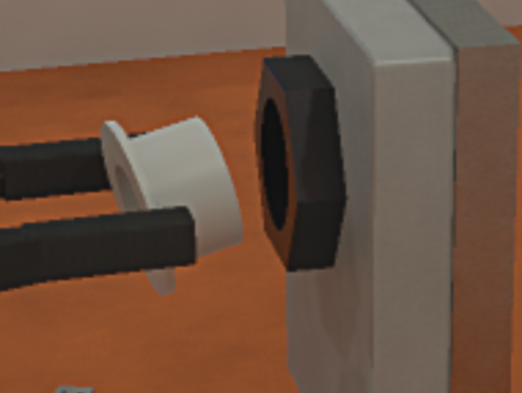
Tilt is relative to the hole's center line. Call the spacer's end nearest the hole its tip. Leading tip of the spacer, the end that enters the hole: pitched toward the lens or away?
Away
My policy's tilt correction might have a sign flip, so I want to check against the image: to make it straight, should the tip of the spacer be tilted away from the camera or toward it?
The tip should be tilted toward the camera.
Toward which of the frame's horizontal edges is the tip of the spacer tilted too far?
Toward the top edge
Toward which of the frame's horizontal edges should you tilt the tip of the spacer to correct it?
Toward the bottom edge
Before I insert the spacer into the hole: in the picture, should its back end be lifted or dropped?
Lifted
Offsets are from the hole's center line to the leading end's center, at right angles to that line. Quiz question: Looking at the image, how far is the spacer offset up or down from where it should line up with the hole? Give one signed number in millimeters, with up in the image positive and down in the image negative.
-2.6 mm
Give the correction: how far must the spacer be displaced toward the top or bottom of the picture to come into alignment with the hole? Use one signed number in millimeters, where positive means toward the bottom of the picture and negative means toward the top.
-2.6 mm
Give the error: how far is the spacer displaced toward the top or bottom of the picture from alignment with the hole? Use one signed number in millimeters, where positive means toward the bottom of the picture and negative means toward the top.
+2.6 mm
